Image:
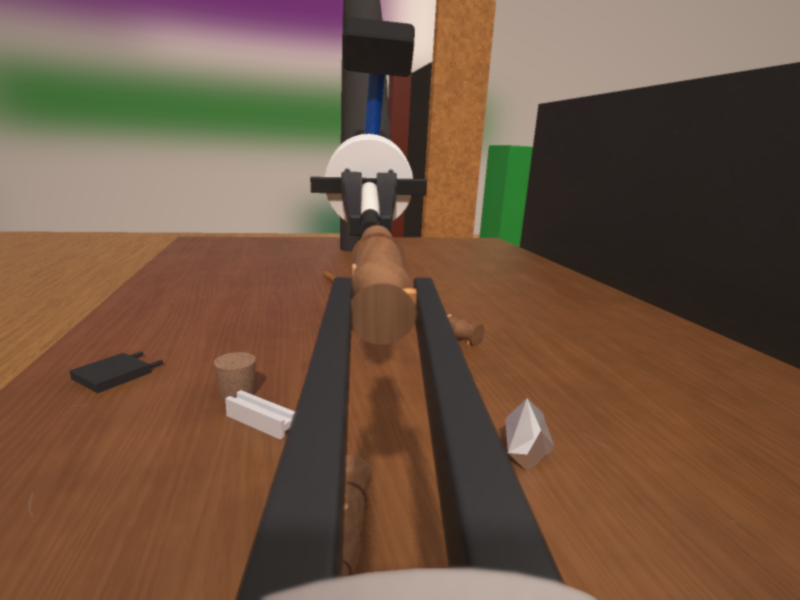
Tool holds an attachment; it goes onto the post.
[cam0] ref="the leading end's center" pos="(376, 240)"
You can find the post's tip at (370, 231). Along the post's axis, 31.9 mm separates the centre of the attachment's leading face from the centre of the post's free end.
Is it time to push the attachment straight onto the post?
Not yet. Shift the attachment 3.0 mm to the left and 5.0 mm away from the viewer. Then guide it straight on.
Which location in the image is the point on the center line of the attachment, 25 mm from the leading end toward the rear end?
(378, 258)
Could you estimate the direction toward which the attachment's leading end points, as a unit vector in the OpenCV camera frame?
[-0.07, -0.44, 0.90]
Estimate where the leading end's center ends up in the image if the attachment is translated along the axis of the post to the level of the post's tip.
(375, 222)
